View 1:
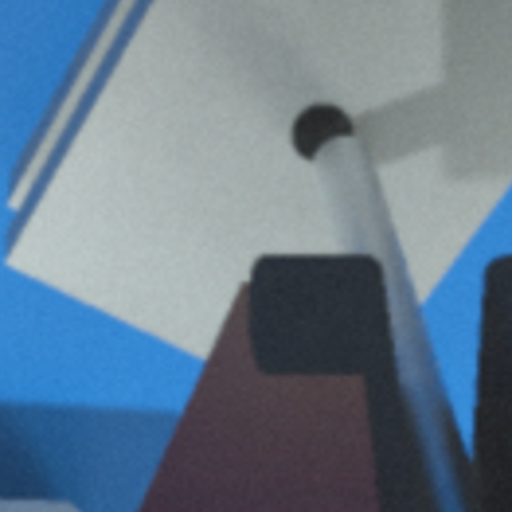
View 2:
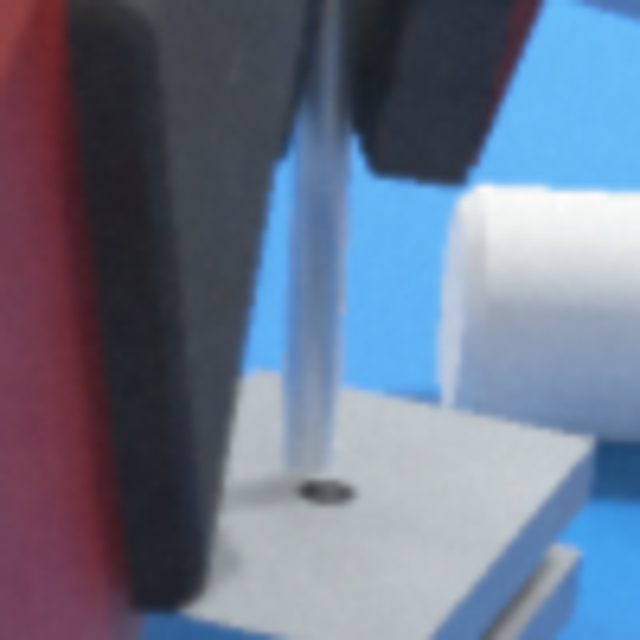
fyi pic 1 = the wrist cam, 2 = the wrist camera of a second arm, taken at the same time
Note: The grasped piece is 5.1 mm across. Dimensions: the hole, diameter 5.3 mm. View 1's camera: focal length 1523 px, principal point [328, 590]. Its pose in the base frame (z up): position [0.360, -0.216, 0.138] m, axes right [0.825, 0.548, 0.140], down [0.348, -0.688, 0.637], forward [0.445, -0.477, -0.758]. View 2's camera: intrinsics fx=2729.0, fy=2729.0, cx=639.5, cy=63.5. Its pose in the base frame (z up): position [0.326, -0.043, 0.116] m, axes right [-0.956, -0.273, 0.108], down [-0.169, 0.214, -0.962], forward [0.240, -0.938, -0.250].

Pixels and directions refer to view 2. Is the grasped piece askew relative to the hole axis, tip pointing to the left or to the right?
Right

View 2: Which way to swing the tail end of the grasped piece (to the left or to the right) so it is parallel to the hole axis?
Right

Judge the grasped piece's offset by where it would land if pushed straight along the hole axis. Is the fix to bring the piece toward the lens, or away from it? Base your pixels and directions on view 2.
Toward the lens, 1.5 mm.

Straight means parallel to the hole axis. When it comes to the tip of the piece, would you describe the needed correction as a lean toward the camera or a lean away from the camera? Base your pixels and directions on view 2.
Away

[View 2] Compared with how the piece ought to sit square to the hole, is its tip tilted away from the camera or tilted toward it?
Toward it
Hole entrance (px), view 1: [322, 133]
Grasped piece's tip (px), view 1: [343, 163]
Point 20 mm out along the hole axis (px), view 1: [359, 245]
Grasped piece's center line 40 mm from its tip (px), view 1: [437, 487]
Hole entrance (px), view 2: [327, 492]
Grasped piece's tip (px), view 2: [307, 463]
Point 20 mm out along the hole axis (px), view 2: [345, 275]
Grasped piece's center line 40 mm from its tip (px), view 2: [328, 10]
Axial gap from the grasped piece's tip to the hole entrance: 1.9 mm
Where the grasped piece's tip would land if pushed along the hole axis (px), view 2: [305, 483]
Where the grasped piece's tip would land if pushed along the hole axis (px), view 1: [339, 154]

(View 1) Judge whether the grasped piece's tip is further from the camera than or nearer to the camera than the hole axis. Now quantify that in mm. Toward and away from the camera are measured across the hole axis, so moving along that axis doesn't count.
Further, 2.3 mm

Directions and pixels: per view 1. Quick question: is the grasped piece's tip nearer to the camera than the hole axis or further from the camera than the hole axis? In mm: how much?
Further, 2.3 mm
